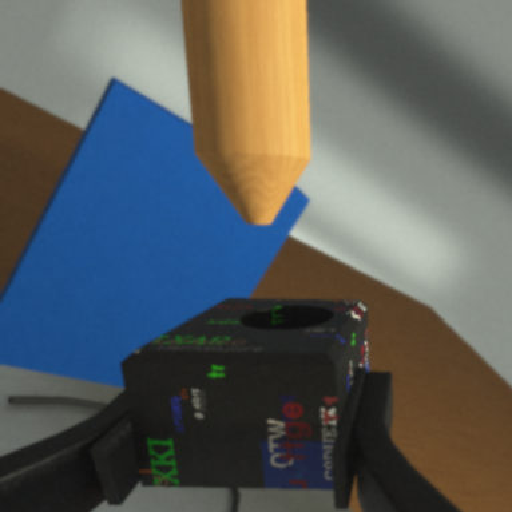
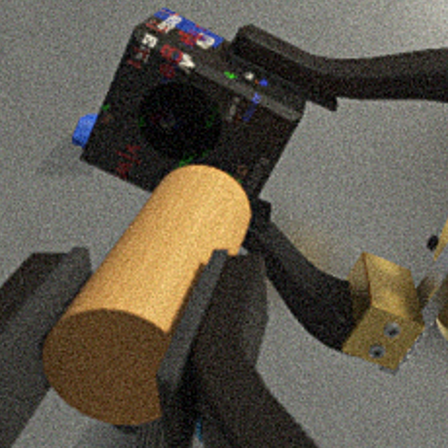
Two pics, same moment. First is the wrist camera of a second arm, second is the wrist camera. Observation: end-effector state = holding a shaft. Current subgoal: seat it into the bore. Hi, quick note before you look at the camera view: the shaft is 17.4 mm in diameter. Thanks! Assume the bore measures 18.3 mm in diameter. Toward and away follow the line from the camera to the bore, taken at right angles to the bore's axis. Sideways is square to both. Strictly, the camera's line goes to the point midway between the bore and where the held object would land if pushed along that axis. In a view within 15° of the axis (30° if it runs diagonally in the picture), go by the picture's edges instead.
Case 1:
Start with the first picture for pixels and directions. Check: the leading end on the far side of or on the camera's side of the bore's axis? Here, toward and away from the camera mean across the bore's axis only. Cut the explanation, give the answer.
Camera's side
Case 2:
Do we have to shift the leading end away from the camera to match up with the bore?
Yes
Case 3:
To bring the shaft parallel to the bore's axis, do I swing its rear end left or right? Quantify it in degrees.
Left, 1.2°
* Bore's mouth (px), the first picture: (288, 316)
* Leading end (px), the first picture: (258, 223)
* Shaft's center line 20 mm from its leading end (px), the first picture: (250, 91)
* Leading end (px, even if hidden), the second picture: (214, 186)
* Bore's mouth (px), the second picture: (179, 122)
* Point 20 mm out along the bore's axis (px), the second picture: (152, 158)
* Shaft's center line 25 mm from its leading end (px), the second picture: (180, 249)
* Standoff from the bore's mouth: 19.5 mm
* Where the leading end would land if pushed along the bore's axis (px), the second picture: (233, 149)
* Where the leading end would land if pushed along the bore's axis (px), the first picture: (267, 335)
